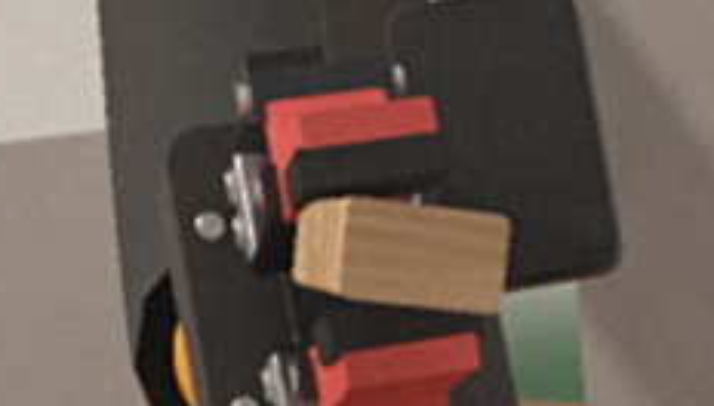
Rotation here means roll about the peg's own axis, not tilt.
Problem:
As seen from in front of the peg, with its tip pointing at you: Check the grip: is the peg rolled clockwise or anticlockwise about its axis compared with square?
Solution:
clockwise
